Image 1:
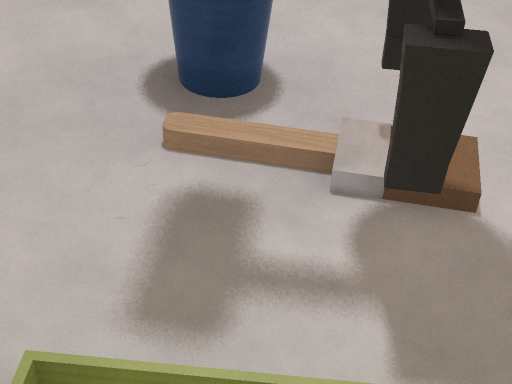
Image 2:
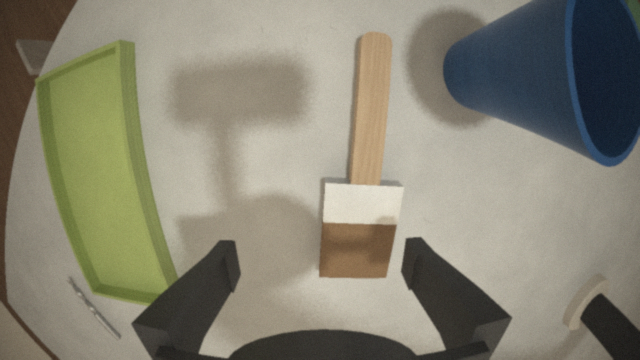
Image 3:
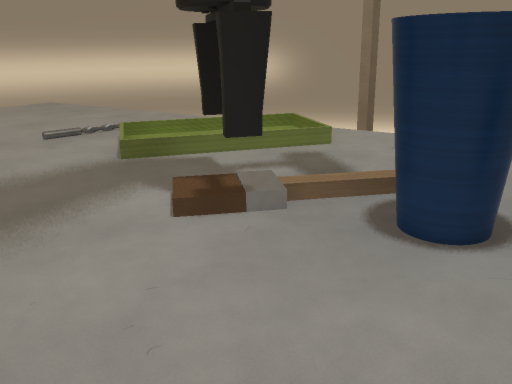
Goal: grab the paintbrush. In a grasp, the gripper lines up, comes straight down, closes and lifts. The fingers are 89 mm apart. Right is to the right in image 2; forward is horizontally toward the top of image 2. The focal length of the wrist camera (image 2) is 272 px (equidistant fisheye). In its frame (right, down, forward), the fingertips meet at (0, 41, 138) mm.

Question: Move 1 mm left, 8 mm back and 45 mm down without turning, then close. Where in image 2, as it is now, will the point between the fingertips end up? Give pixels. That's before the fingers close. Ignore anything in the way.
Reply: (318, 231)

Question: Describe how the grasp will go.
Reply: A finger hits the paintbrush on the way in.

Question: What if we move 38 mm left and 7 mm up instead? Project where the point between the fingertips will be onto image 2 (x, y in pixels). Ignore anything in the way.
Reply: (246, 264)

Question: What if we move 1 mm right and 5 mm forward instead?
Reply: (323, 251)
